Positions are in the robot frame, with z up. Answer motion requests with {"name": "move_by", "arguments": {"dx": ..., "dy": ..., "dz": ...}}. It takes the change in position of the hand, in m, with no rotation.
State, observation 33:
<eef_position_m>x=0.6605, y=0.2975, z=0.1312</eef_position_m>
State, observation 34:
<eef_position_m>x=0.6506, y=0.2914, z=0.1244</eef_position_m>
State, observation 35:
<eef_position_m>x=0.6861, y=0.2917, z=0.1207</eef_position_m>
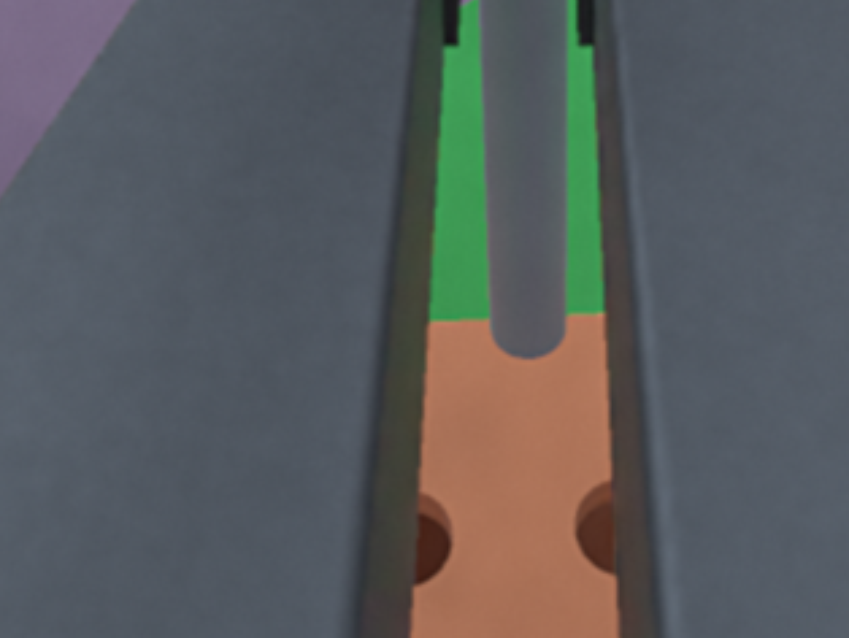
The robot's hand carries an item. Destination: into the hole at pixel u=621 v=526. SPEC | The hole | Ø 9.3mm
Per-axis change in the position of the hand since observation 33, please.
x=0.0256, y=-0.0058, z=-0.0105

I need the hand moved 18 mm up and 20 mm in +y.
{"name": "move_by", "arguments": {"dx": 0.0000, "dy": 0.0200, "dz": 0.0180}}
